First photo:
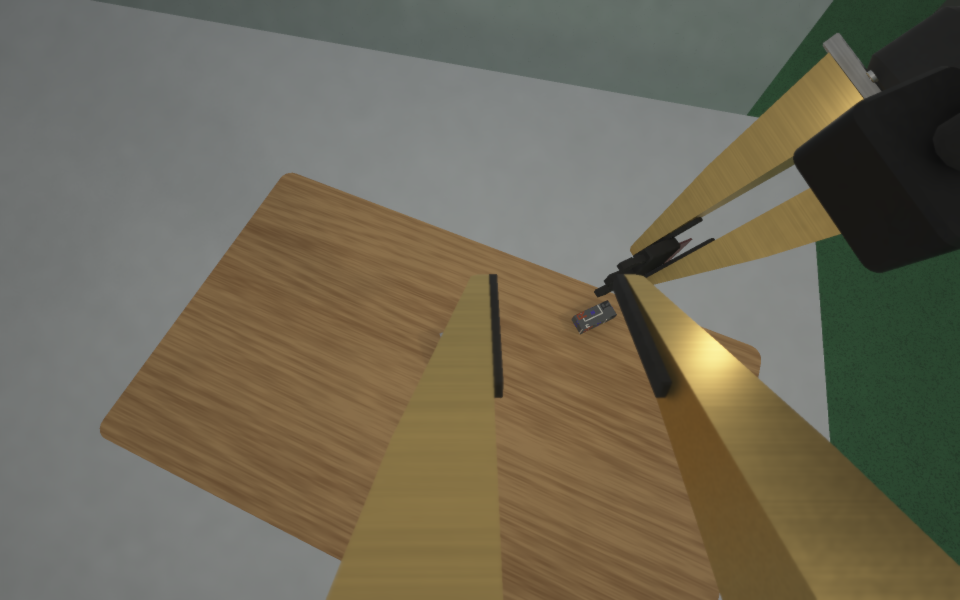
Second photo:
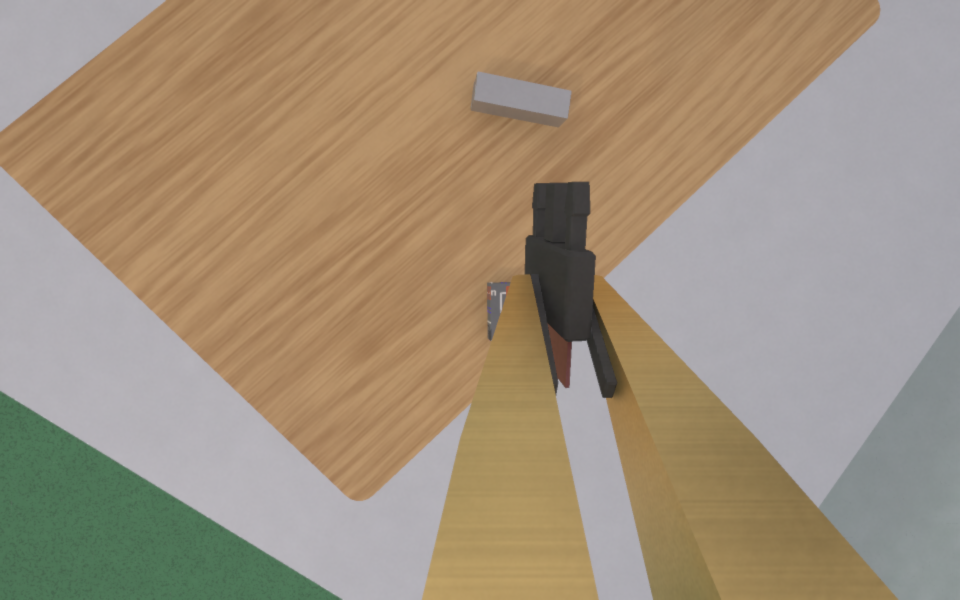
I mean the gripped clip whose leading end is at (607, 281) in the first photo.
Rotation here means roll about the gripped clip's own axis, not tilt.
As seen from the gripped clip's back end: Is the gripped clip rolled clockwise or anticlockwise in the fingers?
Clockwise
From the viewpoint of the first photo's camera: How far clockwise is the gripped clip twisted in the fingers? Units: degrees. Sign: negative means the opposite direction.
-9
